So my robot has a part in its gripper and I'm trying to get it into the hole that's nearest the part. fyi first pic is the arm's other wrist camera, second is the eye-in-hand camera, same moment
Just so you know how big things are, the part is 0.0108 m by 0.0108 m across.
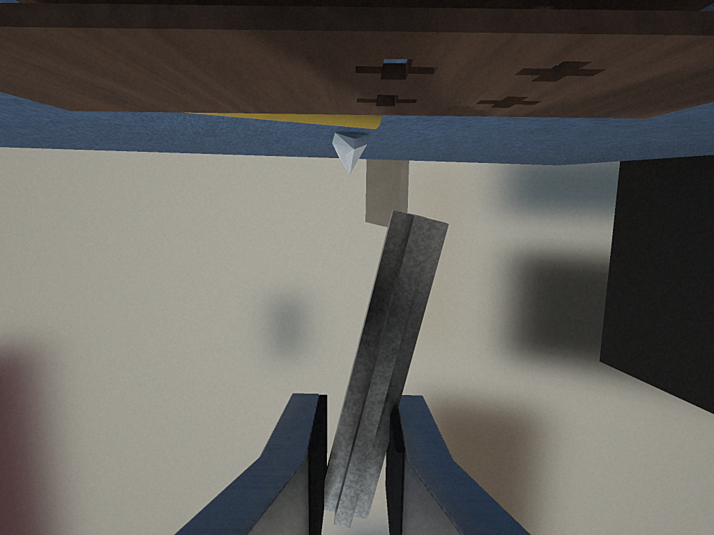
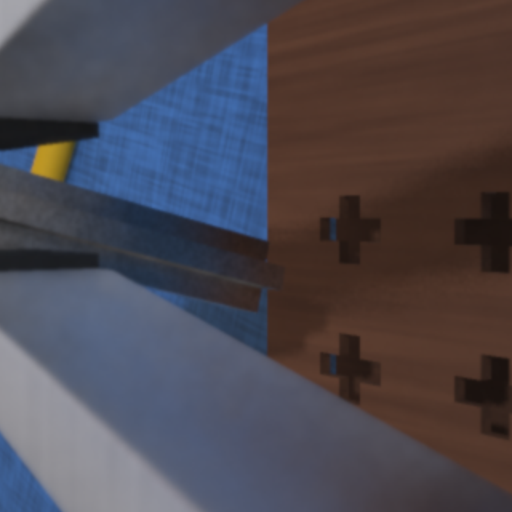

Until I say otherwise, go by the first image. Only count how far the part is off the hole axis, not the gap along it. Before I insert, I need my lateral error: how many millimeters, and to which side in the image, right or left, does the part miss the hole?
6.9 mm, right

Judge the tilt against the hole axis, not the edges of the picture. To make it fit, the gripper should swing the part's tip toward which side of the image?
Left

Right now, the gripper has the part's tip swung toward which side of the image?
Right
